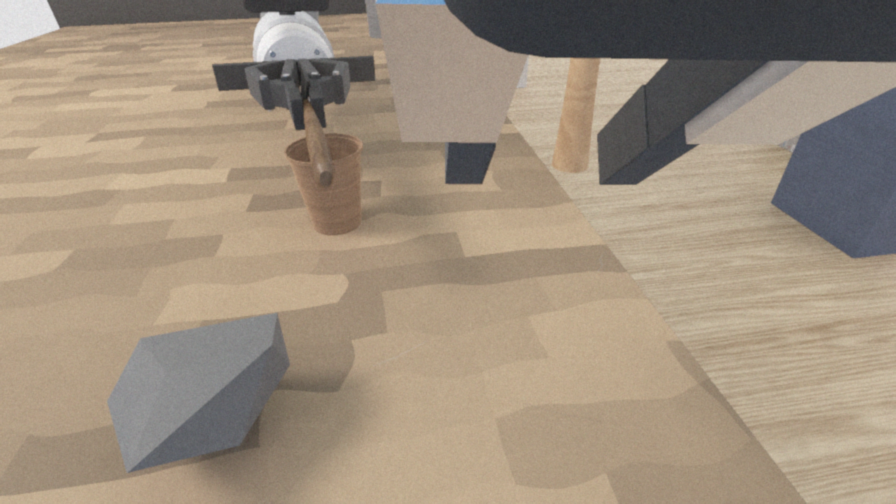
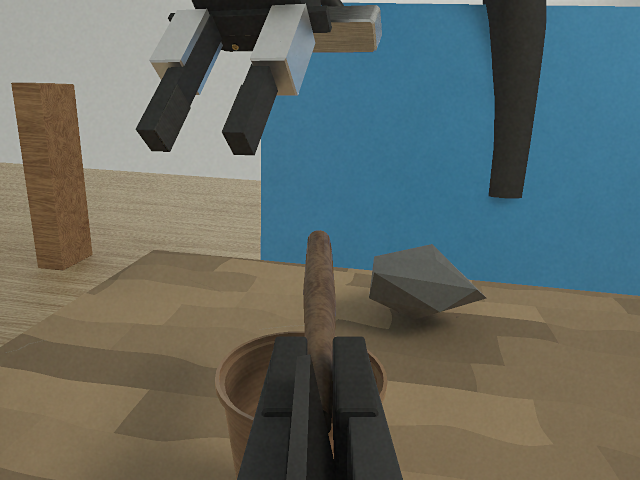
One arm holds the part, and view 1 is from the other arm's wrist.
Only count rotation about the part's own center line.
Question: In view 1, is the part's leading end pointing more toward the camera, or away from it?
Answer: Toward

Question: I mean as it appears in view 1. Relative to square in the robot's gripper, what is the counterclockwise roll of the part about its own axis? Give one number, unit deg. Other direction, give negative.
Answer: -11

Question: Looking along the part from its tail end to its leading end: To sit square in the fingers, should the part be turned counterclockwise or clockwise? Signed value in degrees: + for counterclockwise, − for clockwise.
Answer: -11
